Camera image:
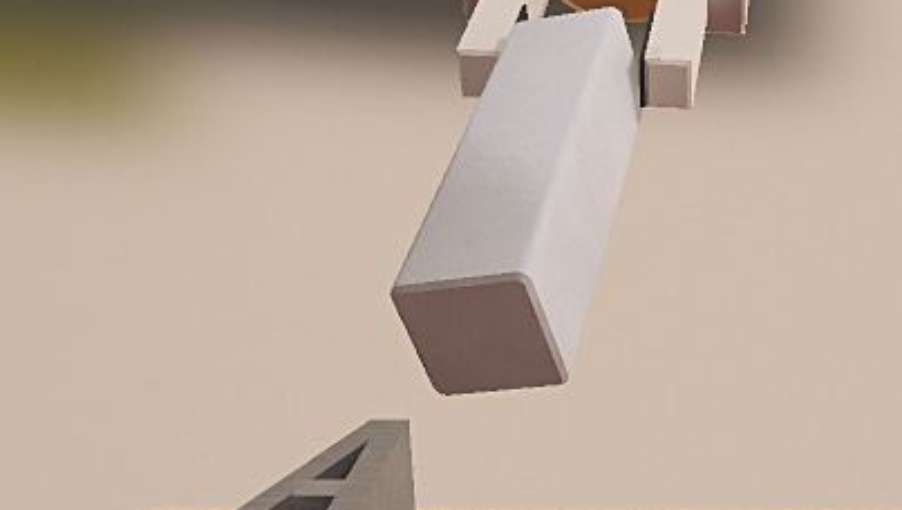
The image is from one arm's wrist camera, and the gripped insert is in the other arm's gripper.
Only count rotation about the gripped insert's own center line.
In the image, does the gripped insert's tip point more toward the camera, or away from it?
toward
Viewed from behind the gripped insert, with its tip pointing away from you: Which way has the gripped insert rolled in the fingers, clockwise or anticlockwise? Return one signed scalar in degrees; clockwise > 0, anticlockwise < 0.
13.9
